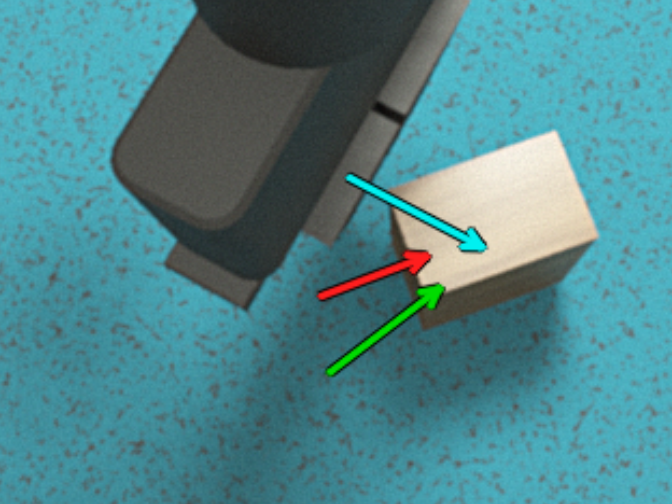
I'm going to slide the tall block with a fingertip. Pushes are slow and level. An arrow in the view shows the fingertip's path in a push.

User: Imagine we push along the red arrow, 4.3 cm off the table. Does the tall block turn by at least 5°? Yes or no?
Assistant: No
